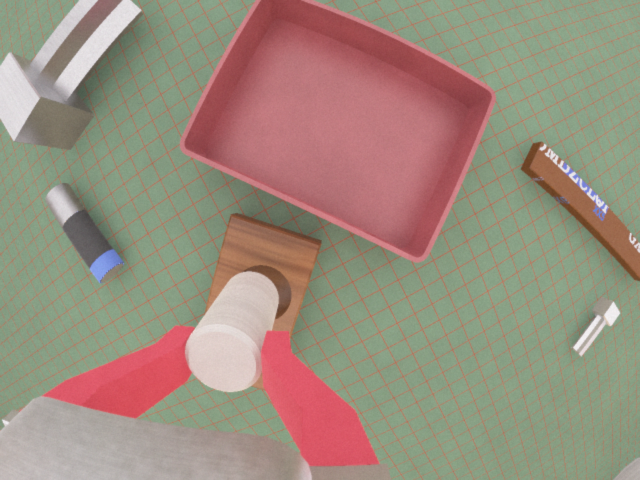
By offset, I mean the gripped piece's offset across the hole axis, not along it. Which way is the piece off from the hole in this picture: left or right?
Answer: left
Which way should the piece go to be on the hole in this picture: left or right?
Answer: right
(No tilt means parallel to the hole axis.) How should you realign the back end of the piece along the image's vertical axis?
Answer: Tilt it up
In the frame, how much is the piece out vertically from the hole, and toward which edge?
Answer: 1.7 mm, toward the top edge
